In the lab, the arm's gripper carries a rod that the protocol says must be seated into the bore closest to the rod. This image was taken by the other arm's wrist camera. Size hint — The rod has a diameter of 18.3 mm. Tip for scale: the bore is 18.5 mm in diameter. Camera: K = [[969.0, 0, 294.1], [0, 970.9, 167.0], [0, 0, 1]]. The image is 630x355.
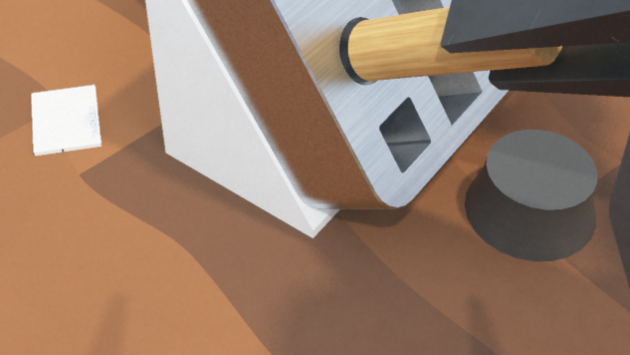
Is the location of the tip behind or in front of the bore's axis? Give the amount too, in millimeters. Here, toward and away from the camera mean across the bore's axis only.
0 mm
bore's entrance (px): [363, 51]
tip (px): [367, 50]
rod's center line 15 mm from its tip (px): [405, 46]
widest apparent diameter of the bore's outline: 62 px
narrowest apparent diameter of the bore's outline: 42 px
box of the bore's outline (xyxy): [341, 20, 385, 81]
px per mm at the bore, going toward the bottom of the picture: 3.3
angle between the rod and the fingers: 2°
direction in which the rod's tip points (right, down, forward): [-0.67, 0.00, 0.74]
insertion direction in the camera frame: [-0.66, 0.03, 0.75]
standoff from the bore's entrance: 2 mm
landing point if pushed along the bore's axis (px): [363, 51]
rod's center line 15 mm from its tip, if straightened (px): [404, 44]
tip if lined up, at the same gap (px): [367, 50]
